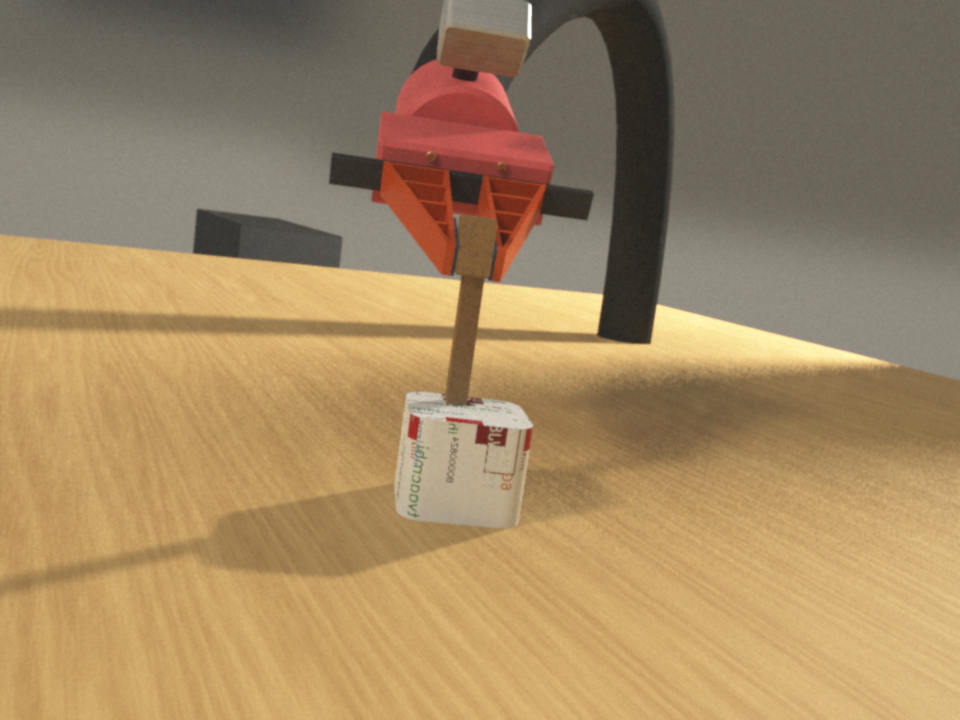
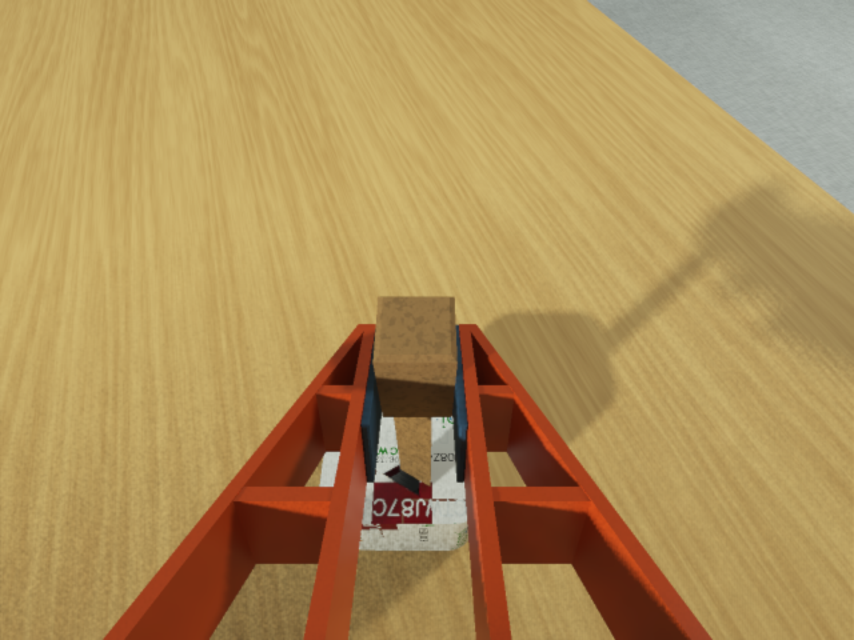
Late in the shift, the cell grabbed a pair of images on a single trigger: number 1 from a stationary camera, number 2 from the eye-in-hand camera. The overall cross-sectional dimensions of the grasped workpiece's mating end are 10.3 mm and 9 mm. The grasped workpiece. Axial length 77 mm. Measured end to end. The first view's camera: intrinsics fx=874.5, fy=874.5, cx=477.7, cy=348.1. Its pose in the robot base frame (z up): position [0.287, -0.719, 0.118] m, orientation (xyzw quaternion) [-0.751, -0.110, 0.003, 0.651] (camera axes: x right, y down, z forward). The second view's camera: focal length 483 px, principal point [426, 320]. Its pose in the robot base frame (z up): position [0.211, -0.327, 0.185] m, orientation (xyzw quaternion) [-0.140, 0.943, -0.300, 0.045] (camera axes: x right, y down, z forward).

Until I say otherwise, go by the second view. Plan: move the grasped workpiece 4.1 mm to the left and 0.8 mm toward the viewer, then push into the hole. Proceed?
Yes. It's already straight, so go ahead.
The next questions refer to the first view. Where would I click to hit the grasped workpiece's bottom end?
[452, 402]
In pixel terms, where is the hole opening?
[461, 403]
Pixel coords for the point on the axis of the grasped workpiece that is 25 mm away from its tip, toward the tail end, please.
[460, 343]
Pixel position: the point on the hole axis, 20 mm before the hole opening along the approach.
[468, 356]
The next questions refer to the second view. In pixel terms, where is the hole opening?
[407, 473]
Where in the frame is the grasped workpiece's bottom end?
[420, 469]
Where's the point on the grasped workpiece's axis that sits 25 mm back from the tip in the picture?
[419, 438]
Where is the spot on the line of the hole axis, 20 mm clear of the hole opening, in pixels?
[404, 449]
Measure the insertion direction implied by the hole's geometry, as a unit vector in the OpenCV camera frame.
[0.00, 0.58, 0.82]
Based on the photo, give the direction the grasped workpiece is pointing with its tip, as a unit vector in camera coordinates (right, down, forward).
[0.00, 0.58, 0.82]
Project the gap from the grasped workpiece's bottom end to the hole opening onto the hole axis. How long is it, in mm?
0.2 mm
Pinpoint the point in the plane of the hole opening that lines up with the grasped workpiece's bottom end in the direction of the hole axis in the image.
[420, 469]
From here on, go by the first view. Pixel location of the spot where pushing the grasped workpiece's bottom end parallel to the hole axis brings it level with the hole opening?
[452, 403]
